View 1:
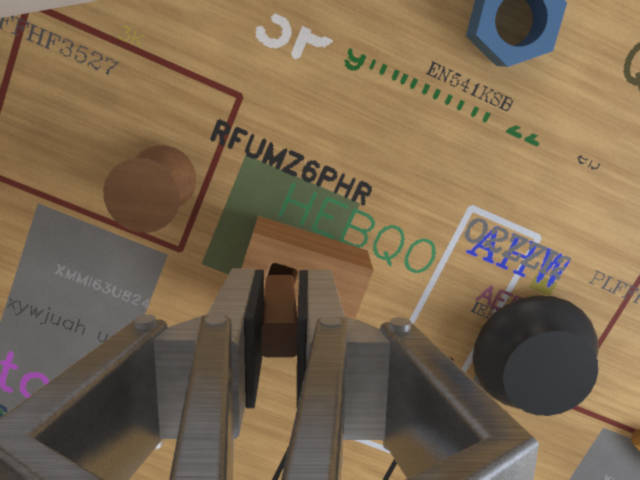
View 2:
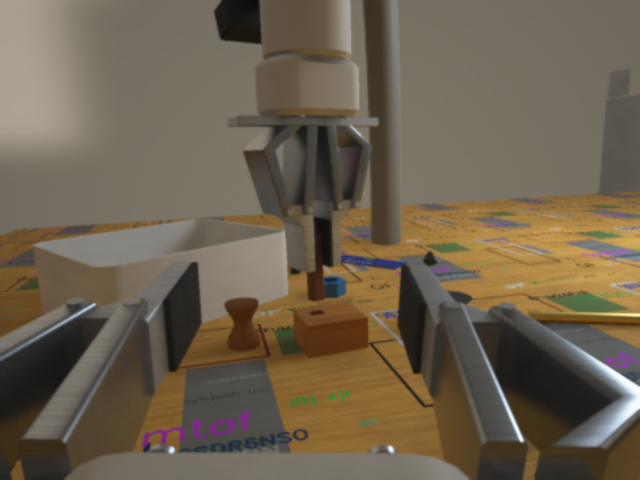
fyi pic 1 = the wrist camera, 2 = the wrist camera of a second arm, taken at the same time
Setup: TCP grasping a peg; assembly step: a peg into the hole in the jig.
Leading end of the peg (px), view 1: (279, 288)
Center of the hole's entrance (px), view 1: (280, 278)
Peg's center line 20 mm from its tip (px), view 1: (279, 307)
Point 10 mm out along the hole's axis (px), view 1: (279, 289)
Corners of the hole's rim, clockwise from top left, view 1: (271, 262), (298, 270), (289, 294), (263, 286)
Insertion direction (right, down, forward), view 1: [-0.02, -0.29, 0.96]
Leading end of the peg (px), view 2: (316, 299)
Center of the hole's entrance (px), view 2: (316, 312)
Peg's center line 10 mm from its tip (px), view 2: (315, 285)
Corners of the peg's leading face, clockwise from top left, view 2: (307, 299), (317, 297), (325, 299), (314, 301)
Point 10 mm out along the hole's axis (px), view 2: (316, 298)
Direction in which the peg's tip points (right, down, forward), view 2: [0.05, 0.99, 0.09]
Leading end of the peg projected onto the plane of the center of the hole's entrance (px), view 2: (316, 312)
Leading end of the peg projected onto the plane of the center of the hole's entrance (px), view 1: (280, 278)
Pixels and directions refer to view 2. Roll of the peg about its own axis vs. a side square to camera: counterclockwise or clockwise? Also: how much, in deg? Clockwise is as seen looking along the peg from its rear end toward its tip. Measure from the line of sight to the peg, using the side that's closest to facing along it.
Unclear from this view: somewhere between 16° counterclockwise and 52° counterclockwise. A closer look or another angle would help.
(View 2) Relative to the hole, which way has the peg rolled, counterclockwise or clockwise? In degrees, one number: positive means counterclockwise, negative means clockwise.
17
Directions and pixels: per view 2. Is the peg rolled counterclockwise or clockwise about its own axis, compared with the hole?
Counterclockwise
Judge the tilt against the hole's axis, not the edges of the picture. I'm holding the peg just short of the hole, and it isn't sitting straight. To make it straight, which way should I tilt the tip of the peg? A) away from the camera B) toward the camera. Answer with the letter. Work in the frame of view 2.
A
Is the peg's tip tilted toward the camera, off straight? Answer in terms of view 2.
Yes.
